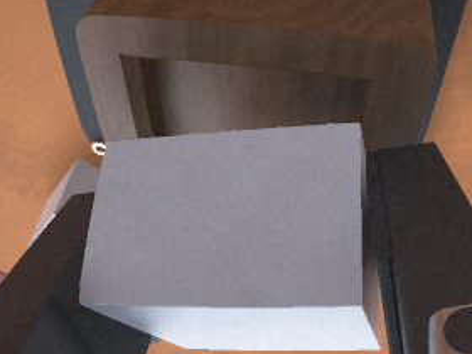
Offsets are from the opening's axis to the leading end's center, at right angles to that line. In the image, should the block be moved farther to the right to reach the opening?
No
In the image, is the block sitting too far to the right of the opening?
Yes
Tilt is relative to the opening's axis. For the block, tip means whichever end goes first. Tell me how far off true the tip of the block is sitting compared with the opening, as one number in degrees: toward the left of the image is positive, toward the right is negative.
6°
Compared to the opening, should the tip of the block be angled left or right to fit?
Right.
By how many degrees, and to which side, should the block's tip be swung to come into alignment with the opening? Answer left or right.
6 degrees, right
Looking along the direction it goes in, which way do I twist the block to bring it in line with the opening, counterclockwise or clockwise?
Twist it 13° clockwise.
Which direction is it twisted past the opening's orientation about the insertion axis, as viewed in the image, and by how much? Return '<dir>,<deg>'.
counterclockwise,13
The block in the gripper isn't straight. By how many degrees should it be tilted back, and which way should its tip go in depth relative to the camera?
13°, tip away from the camera
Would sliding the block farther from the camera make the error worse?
No
